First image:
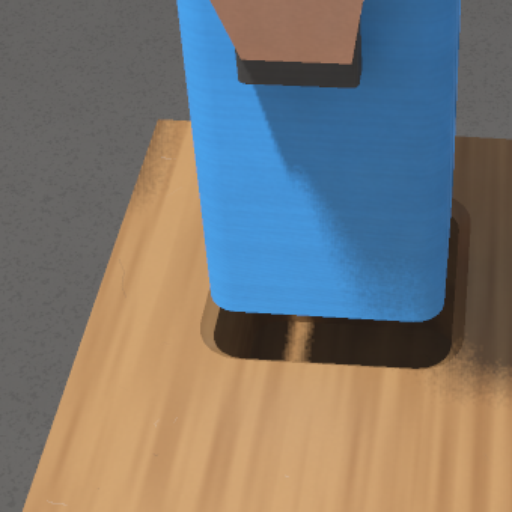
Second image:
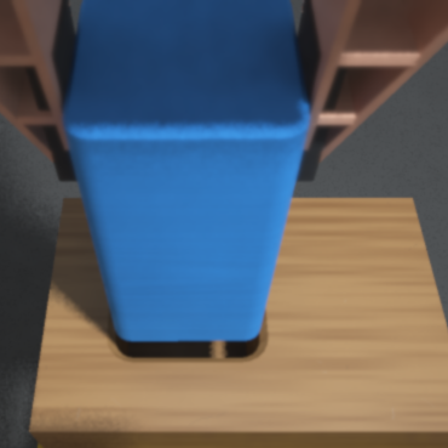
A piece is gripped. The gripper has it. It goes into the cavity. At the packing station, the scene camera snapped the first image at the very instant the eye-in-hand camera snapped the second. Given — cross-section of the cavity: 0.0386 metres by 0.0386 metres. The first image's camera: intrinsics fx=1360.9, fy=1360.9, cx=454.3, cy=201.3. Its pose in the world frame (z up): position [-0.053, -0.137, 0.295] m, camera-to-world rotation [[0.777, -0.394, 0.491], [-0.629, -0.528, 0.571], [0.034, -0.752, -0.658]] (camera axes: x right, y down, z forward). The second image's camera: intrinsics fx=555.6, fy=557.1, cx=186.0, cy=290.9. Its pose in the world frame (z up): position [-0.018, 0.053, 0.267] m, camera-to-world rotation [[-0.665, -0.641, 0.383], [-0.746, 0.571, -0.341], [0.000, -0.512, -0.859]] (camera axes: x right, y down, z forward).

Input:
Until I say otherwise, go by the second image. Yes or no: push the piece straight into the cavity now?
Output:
Yes. It's lined up and straight, so guide it straight in.
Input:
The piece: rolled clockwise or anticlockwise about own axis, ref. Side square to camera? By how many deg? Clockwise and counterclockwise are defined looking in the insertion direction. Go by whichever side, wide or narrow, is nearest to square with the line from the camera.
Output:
0°
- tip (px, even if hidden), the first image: (337, 241)
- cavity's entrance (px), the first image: (341, 270)
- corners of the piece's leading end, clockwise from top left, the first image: (249, 168), (448, 179), (436, 323), (213, 310)
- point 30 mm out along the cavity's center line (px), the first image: (337, 130)
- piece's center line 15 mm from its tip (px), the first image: (335, 171)
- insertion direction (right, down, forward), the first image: [-0.03, 0.75, 0.66]
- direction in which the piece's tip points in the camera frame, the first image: [-0.03, 0.76, 0.65]
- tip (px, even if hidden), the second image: (187, 279)
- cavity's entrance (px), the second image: (187, 290)
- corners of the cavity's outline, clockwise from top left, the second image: (121, 234), (252, 234), (262, 355), (113, 355)
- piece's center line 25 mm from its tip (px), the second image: (187, 221)
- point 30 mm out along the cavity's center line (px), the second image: (187, 224)
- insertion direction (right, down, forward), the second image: [0.00, 0.51, 0.86]
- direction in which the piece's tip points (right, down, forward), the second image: [0.01, 0.51, 0.86]
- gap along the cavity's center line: 6.7 mm
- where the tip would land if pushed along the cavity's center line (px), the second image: (187, 292)
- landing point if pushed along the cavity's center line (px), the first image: (338, 270)
